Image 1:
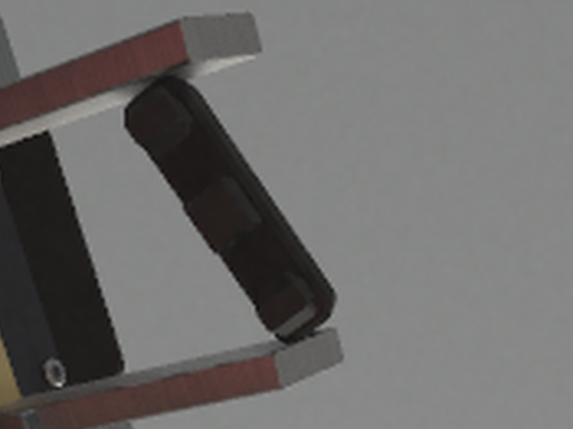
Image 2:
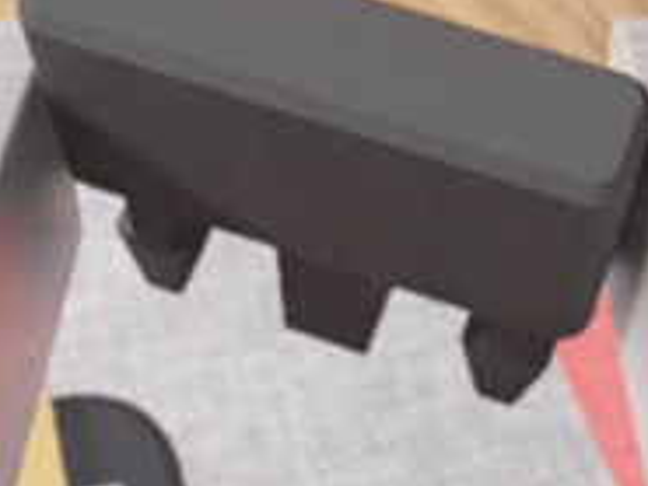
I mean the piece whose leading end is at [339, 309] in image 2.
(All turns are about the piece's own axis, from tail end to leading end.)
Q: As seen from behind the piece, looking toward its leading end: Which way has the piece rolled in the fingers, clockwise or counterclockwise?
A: Clockwise
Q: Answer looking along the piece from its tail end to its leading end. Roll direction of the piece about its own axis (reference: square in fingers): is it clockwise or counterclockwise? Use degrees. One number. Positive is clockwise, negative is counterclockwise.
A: 20.3
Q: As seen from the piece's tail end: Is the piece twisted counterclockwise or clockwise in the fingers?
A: Clockwise
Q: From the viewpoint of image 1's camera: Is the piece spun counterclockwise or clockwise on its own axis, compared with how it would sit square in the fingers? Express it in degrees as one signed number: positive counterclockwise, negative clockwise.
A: 20.3
